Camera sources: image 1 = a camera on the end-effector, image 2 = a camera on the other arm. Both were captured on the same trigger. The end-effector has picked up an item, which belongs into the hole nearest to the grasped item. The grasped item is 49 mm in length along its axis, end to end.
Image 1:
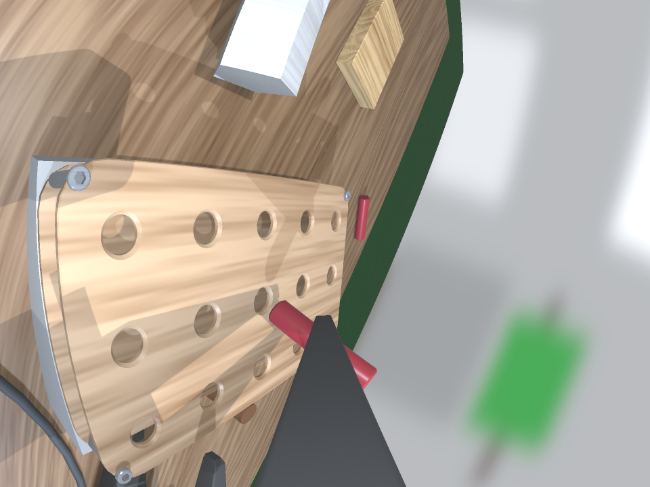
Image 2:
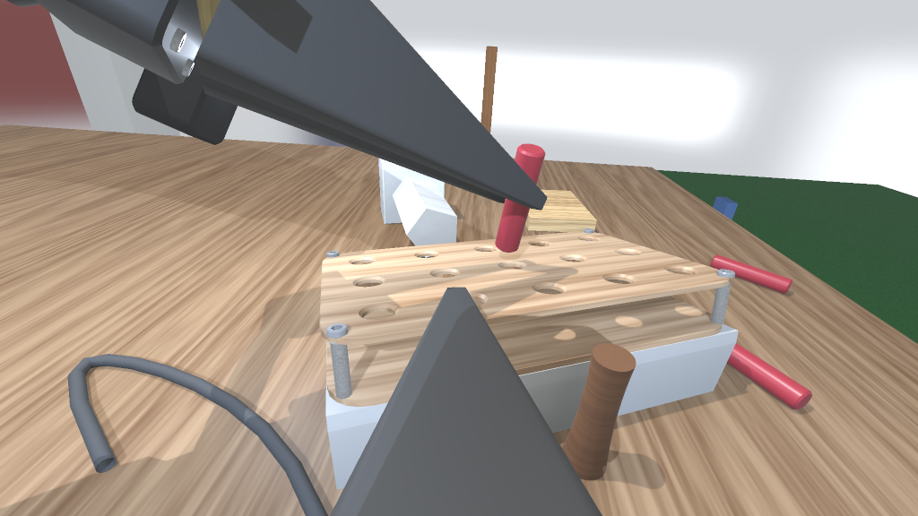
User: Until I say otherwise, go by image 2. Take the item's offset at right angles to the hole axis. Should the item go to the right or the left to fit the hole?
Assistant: It should go to the right.

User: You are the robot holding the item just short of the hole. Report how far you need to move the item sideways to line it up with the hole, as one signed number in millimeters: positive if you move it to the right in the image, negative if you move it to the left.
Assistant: +3.1 mm

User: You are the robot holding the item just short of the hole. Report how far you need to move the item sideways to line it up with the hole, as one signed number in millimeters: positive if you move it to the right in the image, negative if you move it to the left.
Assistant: +3.1 mm

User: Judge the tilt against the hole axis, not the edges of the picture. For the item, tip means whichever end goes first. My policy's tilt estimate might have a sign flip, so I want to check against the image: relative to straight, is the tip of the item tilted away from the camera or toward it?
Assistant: The tip is tilted away from the camera.

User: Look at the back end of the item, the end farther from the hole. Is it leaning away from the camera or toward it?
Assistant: Toward it

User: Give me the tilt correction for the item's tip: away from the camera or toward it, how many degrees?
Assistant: Toward the camera, 22°

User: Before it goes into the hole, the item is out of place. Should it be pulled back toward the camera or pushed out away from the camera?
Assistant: Pushed out

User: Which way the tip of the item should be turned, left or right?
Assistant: It should be turned to the right.

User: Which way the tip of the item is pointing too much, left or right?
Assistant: It points too much to the left.

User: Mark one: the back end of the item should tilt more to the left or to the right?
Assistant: left
